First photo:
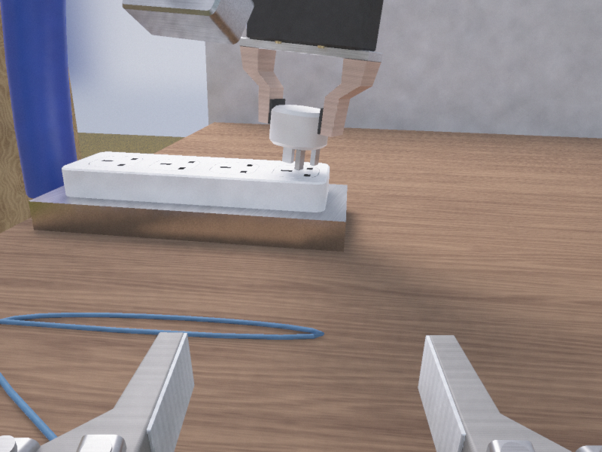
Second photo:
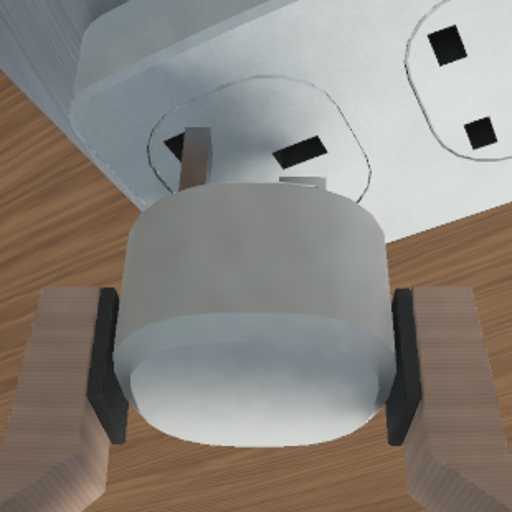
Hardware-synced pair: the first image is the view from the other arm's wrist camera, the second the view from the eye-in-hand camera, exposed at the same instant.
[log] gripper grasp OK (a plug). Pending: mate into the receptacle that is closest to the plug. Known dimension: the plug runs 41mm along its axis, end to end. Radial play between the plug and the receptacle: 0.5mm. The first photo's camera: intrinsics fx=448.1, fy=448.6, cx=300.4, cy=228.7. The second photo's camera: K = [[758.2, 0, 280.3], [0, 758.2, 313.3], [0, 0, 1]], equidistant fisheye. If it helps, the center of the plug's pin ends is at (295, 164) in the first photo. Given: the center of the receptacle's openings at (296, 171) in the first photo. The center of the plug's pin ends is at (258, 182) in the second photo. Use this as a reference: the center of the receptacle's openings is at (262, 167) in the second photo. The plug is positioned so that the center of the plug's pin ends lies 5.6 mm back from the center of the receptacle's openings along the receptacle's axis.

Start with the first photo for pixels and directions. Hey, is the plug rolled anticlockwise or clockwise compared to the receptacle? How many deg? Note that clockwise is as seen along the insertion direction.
Clockwise, 26°
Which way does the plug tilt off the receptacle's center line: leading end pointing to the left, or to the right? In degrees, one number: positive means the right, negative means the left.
-4
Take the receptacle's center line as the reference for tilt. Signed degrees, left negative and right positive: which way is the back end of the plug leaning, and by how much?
+4°
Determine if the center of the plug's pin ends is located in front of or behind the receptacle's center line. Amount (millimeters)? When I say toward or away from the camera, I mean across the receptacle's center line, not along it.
In front, 2.2 mm
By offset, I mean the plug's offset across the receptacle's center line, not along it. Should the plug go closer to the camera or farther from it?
Farther
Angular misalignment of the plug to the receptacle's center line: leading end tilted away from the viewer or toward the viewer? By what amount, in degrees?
Away, 1°
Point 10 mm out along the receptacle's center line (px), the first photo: (296, 158)
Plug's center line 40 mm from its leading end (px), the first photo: (301, 110)
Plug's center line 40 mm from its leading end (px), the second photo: (255, 392)
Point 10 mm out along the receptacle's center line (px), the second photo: (265, 208)
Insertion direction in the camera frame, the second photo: [-0.07, -0.84, 0.54]
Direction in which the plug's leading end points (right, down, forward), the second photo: [0.00, -0.85, 0.52]
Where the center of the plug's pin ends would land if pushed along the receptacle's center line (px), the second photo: (257, 159)
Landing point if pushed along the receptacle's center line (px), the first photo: (295, 171)
